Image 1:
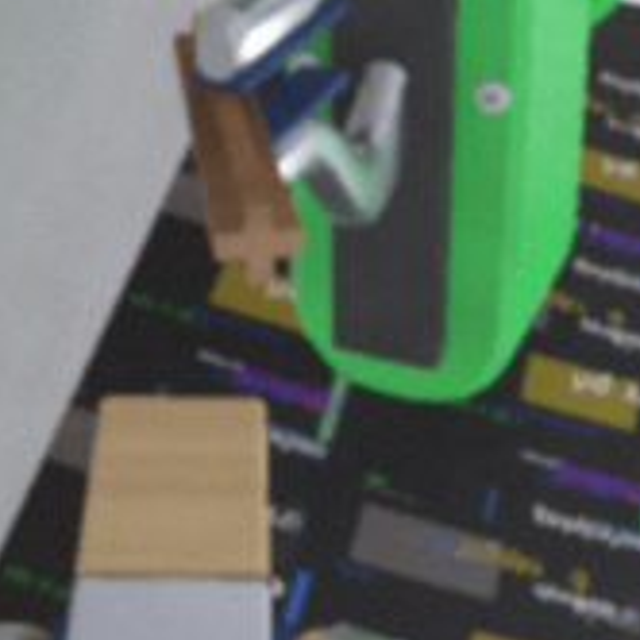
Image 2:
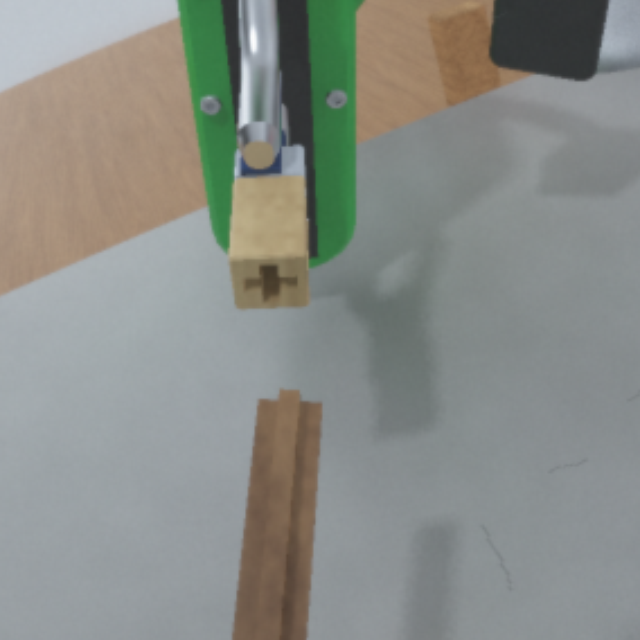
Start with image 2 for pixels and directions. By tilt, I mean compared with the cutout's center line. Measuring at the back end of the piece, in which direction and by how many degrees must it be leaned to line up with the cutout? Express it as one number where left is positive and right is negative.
-5°

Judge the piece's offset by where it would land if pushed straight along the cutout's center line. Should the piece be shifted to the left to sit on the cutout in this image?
Yes

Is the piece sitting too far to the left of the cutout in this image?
No

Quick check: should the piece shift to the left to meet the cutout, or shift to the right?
It should shift to the left.

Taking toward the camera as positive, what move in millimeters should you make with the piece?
-6.0 mm

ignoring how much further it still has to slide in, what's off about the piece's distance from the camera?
it's too close

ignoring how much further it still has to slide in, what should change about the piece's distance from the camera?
make it farther

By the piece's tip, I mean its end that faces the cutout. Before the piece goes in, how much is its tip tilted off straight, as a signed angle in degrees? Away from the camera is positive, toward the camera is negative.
-6°
